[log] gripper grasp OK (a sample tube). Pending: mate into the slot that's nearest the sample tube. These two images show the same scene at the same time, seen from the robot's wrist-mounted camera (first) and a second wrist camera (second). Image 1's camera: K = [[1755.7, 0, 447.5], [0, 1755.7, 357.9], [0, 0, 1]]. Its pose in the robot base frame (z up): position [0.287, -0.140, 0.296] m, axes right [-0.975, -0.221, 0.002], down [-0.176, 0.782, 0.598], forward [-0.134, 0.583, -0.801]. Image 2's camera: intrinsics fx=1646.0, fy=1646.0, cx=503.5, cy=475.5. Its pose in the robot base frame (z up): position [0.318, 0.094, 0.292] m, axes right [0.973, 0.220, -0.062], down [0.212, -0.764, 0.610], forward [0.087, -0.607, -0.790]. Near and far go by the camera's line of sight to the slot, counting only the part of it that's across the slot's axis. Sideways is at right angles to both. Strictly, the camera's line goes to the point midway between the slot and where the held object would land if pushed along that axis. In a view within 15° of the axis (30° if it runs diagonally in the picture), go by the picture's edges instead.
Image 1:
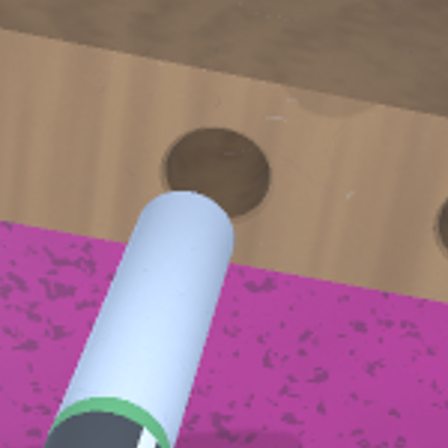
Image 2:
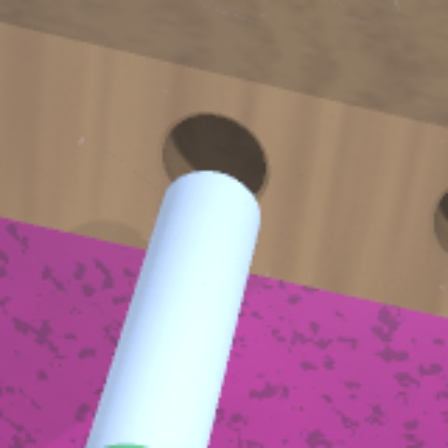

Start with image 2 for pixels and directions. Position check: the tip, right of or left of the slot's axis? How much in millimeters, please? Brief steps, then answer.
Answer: Tip at (212, 208), slot at (213, 165)
Gap along the axis ≈ 12.7 mm
Pushed straight in, it lands at (232, 162)
Its miss has a component of 16.5 px right
Scale that way ≈ 7.7 px/mm
Offset = 16.5 / 7.7 = 2.1 mm
Final answer: 2.1 mm right
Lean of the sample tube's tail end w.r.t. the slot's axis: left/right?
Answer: Right
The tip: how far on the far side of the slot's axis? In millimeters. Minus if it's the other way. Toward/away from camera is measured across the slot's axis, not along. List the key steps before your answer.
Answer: Image 2: tip at (212, 208), slot at (213, 165)
Image 1: tip at (186, 232), slot at (217, 176)
Let g be the gap along the axis, d the offset away from image 2's camera, and s the offset to the right in image 2
s ≈ 2.1 mm
In image 2 it looks 4.9 mm out along the axis: 0.5 g + 0.87 d - 0.01 s = 4.9
In image 1 it looks 7.7 mm out along the axis: 0.52 g - 0.83 d - 0.18 s = 7.7
Solving: g = 12.8 mm, d = -1.7 mm
Final answer: -1.7
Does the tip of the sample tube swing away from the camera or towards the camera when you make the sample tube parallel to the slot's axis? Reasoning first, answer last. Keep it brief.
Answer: If it were straight, the sample tube would be seen about 31° from end-on
It's seen about 37° from end-on
Its tail end leans 37 - 31 = 6° away from the camera, so its tip points towards the camera
Final answer: Away
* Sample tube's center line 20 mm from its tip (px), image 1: (160, 307)
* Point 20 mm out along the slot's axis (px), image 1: (200, 260)
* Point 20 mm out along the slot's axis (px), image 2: (180, 239)
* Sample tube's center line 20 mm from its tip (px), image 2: (186, 306)
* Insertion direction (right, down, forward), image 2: [0.06, -0.61, 0.79]
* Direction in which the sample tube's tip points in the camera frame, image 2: [0.03, -0.70, 0.71]
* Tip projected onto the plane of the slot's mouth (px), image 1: (198, 180)
